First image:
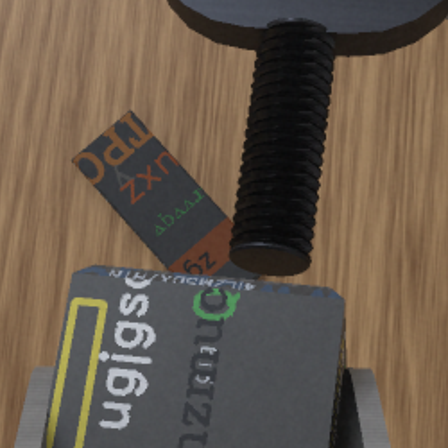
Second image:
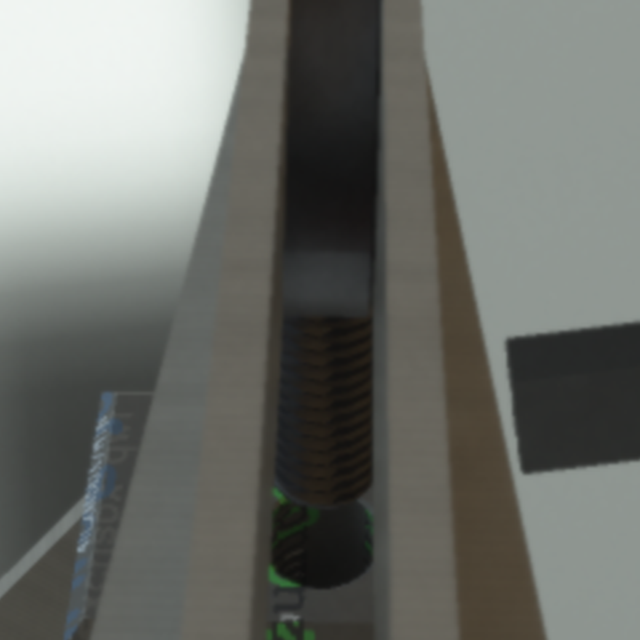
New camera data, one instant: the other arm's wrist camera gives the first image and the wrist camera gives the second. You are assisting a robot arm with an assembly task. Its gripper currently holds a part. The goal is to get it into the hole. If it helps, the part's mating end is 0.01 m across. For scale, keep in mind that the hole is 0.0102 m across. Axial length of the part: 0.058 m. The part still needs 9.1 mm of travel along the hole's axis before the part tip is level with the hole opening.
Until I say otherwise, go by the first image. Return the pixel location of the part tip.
x=268, y=262
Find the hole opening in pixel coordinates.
x=259, y=336
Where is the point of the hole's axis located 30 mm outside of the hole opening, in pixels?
x=290, y=102
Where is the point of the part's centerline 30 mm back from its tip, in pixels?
x=298, y=38
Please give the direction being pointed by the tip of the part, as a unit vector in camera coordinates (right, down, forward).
[-0.13, 0.93, -0.33]
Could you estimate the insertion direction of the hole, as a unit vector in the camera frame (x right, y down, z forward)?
[-0.14, 0.93, -0.33]
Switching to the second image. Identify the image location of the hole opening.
x=321, y=535
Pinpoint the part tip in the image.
x=322, y=464
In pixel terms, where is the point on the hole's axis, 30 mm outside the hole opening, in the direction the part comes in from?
x=327, y=283
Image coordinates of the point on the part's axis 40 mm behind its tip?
x=333, y=94
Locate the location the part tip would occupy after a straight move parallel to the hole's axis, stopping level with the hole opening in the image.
x=320, y=535
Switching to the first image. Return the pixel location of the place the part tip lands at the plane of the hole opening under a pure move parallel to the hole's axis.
x=259, y=336
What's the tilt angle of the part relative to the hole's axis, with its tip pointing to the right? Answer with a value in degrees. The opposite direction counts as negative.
0
